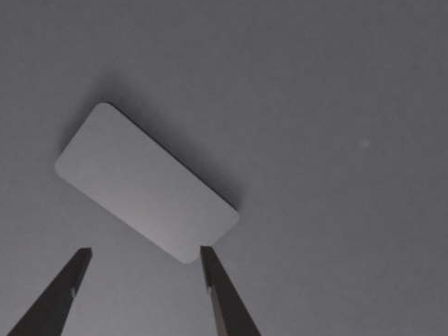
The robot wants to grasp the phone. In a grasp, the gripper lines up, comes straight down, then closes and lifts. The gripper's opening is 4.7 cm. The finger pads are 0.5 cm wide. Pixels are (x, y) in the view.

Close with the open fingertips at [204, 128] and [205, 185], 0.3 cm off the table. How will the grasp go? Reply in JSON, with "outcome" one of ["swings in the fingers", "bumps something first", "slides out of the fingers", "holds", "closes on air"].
{"outcome": "bumps something first"}
